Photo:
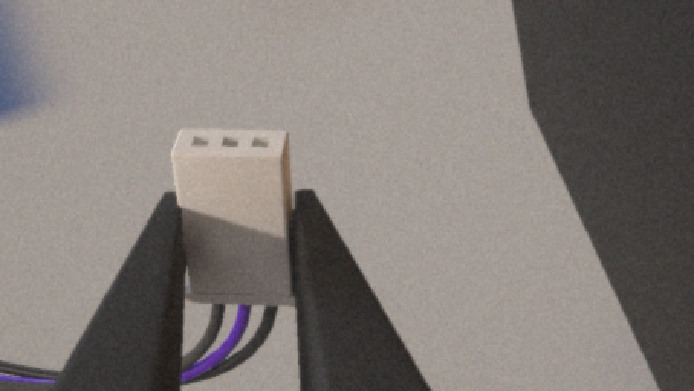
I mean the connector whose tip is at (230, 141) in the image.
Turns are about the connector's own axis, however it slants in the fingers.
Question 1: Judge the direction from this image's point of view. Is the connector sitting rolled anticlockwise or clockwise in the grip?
clockwise
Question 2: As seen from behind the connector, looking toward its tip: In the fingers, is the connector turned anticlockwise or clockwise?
anticlockwise
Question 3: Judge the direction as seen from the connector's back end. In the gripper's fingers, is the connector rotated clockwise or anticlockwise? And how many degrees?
9° anticlockwise
